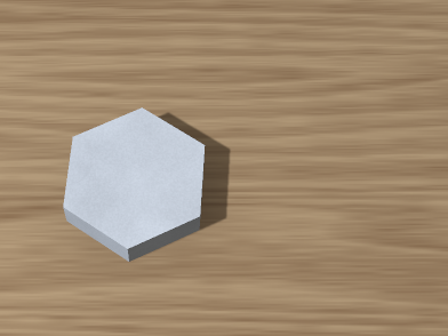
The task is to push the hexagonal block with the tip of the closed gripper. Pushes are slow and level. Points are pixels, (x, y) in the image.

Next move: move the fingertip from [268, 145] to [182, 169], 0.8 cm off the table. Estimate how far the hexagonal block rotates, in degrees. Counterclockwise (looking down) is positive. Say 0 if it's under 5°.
0
